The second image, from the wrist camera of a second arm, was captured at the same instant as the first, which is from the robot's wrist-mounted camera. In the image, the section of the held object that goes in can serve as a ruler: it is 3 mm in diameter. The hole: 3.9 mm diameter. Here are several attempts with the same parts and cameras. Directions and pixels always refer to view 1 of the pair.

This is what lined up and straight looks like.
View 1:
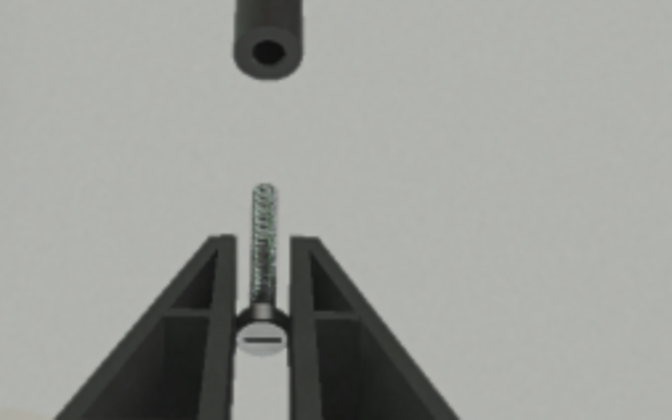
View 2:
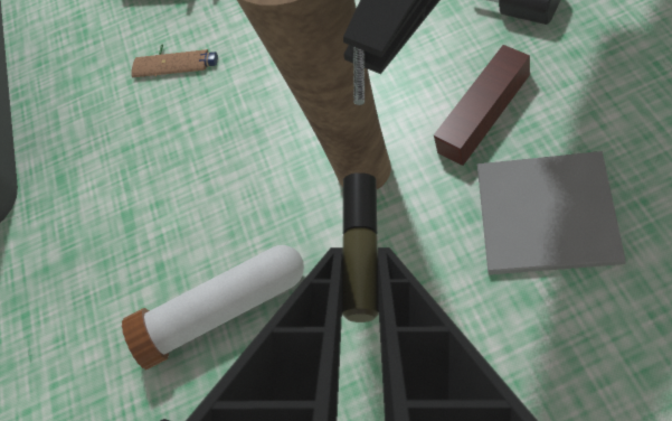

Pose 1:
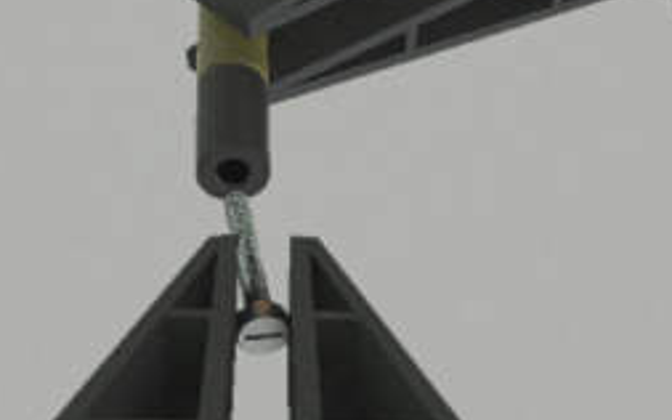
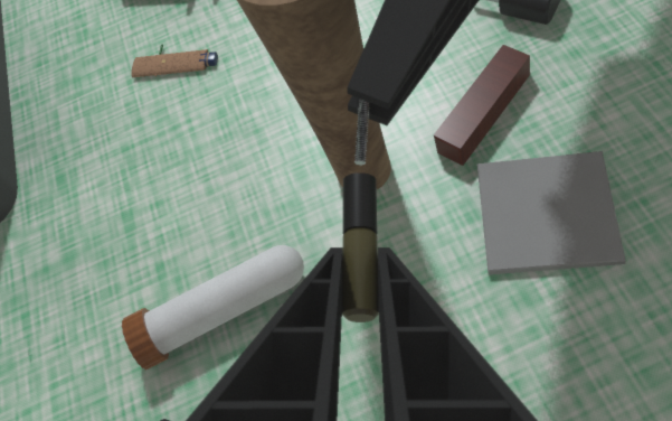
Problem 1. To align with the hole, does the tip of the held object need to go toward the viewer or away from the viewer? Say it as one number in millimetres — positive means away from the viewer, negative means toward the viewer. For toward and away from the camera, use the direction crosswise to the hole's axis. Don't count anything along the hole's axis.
0.1

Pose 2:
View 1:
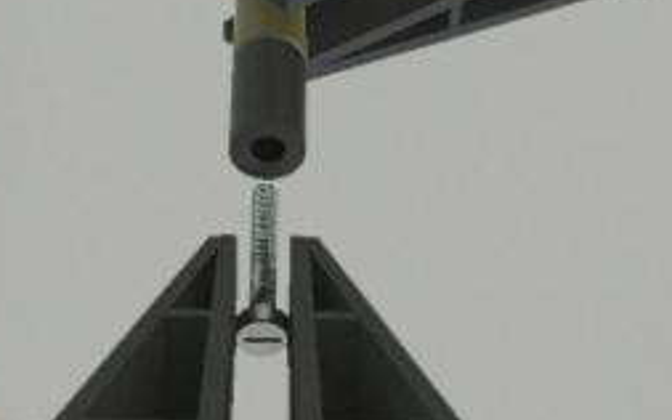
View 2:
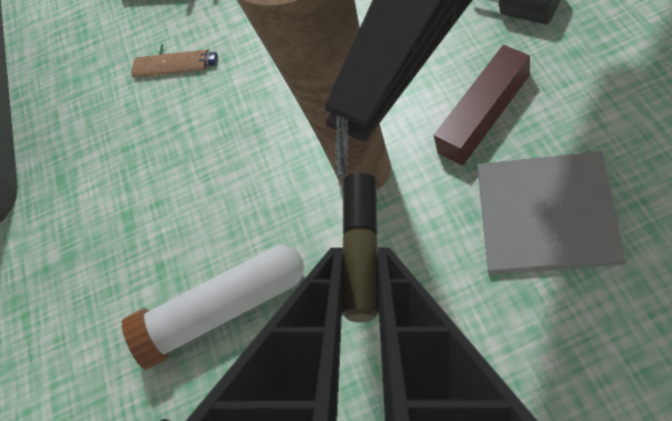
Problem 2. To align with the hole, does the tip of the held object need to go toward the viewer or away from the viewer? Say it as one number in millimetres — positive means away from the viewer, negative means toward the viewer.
-4.8

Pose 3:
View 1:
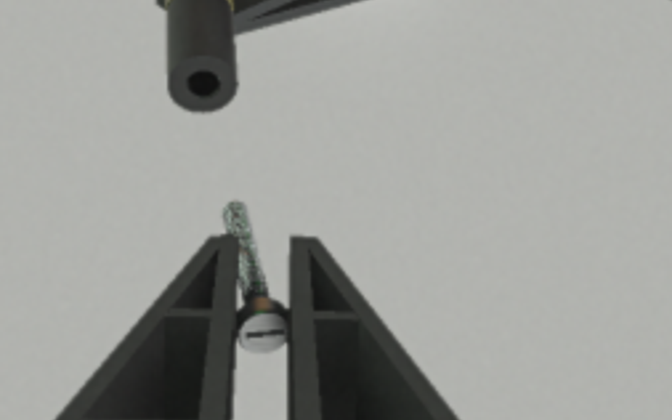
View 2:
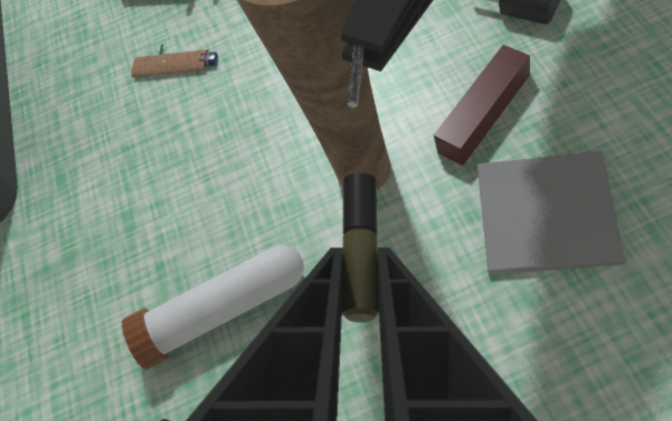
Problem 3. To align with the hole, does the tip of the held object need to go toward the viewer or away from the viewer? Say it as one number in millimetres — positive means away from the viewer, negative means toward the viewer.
-1.9

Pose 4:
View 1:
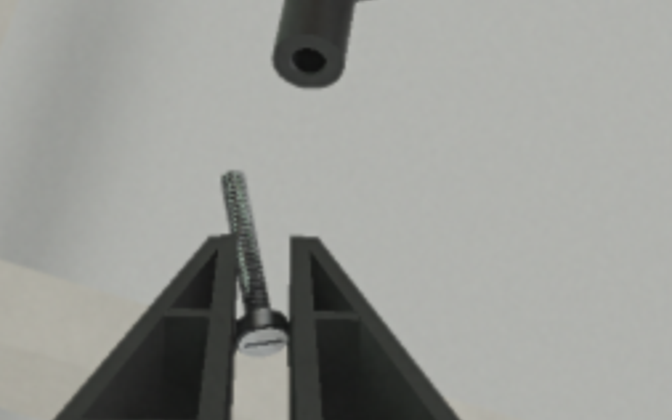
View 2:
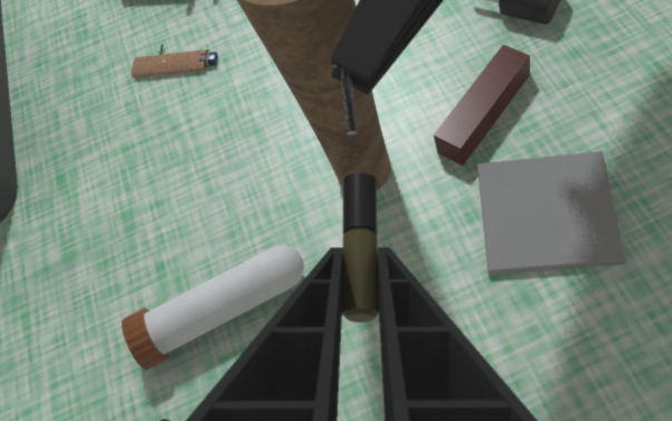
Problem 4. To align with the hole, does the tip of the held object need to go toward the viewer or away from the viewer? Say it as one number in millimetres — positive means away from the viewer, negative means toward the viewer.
-2.9
